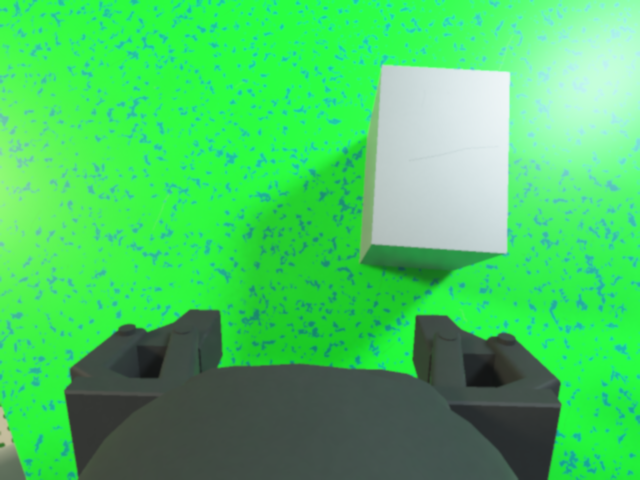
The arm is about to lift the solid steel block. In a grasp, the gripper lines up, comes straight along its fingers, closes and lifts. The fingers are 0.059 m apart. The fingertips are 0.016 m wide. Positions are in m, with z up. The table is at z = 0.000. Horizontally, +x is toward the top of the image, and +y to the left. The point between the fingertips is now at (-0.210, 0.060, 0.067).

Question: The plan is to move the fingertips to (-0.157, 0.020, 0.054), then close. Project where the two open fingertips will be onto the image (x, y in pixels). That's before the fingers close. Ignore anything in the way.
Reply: (350, 180) and (519, 182)

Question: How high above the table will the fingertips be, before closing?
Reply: 0.054 m

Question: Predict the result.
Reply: It's held firmly, and lifts cleanly.
